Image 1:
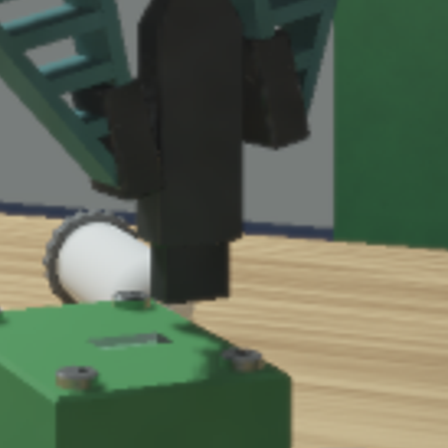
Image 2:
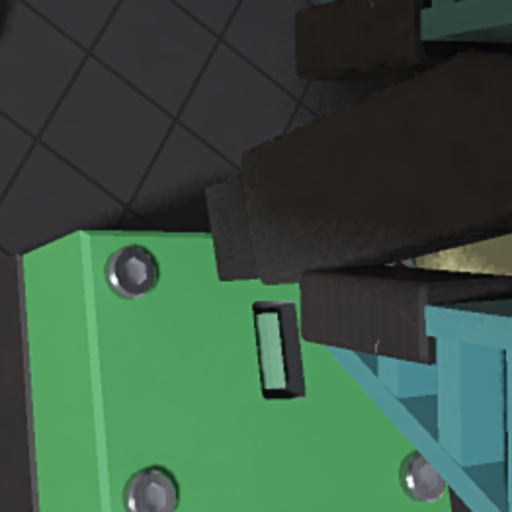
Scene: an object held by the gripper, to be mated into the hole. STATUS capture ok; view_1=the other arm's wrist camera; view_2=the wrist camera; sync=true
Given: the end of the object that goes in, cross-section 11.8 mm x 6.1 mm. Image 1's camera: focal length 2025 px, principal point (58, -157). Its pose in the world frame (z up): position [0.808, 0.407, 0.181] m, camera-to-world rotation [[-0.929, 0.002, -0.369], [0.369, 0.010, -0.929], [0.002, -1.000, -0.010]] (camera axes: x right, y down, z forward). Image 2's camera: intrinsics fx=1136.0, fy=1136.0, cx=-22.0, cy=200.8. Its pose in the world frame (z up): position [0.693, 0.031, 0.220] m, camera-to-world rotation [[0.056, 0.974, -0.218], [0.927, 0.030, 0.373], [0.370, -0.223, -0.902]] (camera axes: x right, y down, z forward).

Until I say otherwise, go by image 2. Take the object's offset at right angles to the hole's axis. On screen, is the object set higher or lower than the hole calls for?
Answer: higher

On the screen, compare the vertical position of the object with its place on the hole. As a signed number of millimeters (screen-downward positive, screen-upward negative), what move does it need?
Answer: +15 mm

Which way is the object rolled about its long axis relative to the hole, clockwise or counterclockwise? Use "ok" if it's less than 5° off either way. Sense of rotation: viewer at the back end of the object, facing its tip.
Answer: ok

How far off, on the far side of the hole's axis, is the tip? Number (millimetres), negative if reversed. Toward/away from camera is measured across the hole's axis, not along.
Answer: -5

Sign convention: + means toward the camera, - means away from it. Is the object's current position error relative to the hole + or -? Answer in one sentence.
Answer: The error is +.

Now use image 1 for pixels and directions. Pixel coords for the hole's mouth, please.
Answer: (130, 340)

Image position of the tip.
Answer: (189, 298)

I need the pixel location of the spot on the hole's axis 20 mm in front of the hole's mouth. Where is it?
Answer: (130, 212)

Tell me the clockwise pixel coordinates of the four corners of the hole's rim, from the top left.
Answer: (84, 339), (157, 332), (175, 342), (101, 349)

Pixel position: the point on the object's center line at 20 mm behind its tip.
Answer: (190, 174)

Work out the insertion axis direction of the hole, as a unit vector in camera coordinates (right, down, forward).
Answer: [0.00, 1.00, 0.01]

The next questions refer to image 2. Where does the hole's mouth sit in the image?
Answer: (279, 349)

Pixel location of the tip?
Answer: (231, 233)

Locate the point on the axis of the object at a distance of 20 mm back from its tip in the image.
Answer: (337, 197)

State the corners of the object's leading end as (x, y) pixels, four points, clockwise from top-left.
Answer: (203, 187), (244, 186), (259, 279), (217, 282)

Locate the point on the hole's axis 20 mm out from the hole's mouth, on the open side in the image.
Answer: (389, 330)

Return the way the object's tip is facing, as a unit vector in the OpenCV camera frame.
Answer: [-0.37, 0.22, 0.90]

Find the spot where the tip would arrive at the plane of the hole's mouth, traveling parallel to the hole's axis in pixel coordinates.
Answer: (214, 239)

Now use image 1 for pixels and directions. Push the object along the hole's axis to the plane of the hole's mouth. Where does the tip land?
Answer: (189, 321)

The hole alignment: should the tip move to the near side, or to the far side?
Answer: Near side

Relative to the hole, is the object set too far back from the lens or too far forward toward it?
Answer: Too far back from the lens, 13 mm.
